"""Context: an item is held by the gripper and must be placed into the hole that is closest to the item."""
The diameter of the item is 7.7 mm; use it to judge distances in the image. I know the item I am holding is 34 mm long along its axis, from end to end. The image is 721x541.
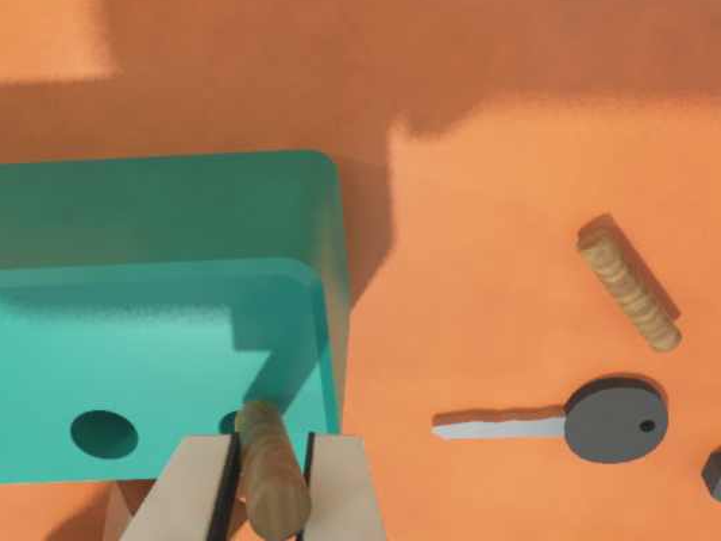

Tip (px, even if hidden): (257,421)
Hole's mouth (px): (243,429)
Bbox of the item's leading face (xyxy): [238, 402, 276, 440]
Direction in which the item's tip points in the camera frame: [-0.26, 0.08, 0.96]
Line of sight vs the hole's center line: 48.1 degrees
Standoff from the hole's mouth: 1.8 mm
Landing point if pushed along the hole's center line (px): (259,412)
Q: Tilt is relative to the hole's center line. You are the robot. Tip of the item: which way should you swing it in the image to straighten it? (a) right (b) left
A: a
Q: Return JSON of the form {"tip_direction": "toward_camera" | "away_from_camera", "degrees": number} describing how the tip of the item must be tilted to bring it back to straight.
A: {"tip_direction": "toward_camera", "degrees": 31.6}
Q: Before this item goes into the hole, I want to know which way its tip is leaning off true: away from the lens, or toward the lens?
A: Away from the lens
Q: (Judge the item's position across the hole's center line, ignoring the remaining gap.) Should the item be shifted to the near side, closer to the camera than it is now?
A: No
